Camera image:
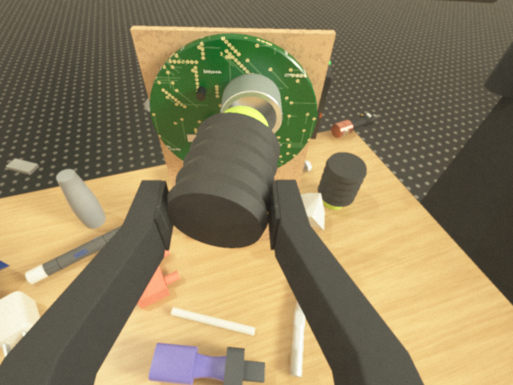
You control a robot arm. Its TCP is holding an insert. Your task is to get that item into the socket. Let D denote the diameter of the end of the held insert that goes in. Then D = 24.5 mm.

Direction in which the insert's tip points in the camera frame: [0.20, -0.75, 0.63]
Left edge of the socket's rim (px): (225,118)
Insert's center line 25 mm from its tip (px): (232,162)
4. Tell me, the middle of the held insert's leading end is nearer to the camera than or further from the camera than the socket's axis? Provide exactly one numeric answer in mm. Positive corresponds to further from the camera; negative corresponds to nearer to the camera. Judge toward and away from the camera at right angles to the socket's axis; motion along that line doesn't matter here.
-1.5
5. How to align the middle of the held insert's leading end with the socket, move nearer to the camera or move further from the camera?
Further
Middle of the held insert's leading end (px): (244,126)
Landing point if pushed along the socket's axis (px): (244,116)
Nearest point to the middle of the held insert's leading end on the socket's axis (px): (250,128)
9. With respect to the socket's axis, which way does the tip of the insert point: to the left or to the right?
Right
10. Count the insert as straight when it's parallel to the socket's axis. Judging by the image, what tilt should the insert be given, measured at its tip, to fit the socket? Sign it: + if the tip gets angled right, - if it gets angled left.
-9.7°
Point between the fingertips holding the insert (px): (220,198)
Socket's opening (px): (251,119)
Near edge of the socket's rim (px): (251,96)
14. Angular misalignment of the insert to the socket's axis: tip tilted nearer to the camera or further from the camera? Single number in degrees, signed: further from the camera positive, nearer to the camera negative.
-1.6
